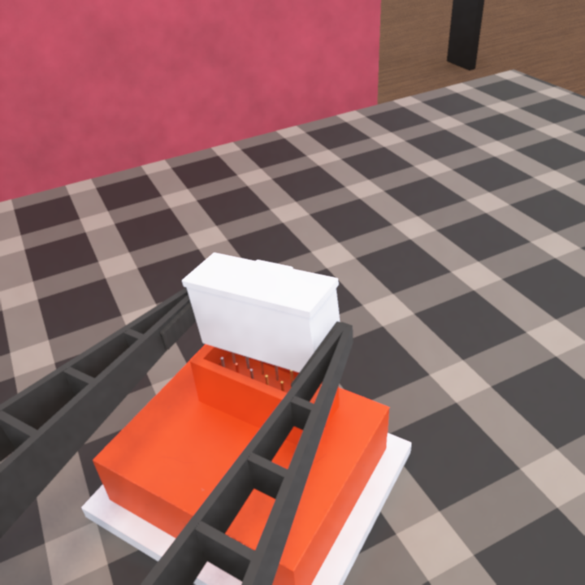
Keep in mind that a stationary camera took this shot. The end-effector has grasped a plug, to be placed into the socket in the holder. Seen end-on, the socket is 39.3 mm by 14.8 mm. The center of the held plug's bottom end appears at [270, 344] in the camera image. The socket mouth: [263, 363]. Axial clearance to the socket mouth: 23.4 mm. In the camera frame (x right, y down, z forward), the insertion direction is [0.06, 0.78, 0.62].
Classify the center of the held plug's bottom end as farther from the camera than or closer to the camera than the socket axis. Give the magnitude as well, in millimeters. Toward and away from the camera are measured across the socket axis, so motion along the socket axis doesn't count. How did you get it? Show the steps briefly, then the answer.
Leading end at [270, 344], socket at [263, 363]
Gap along the axis ≈ 23.4 mm
Pushed straight in, it lands at [276, 399]
Its miss has a component of 36.4 px closer to the camera
Scale that way ≈ 2.27 px/mm
Offset = 36.4 / 2.27 = 16.0 mm
Final answer: closer, 16.0 mm

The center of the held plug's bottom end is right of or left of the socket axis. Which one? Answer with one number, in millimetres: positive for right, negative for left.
3.0

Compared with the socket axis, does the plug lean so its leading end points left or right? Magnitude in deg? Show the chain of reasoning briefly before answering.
Leading end at [270, 344]
20 mm back along its center line: [259, 288]
If it were straight, that would be at [265, 290]
The difference has a component of 5.7 px left
At about 3.73 px/mm, that's 5.7 / 3.73 = 1.5 mm
Its rear end leans asin(1.5 / 20) = 4° that way, so its leading end points right
Final answer: right, 4°

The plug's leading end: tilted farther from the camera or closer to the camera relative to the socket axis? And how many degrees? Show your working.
Leading end at [270, 344]
20 mm back along its center line: [259, 288]
If it were straight, that would be at [265, 290]
The difference has a component of 3.0 px farther from the camera
At about 2.29 px/mm, that's 3.0 / 2.29 = 1.3 mm
Its rear end leans asin(1.3 / 20) = 4° that way, so its leading end points closer to the camera
Final answer: closer, 4°

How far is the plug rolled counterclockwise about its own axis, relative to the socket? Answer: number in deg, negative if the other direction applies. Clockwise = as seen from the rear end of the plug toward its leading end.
0

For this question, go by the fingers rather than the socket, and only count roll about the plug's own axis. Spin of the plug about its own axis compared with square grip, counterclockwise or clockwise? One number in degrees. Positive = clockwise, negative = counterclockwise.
0
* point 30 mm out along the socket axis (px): [254, 293]
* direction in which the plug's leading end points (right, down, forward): [0.14, 0.81, 0.57]
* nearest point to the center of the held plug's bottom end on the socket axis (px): [256, 310]
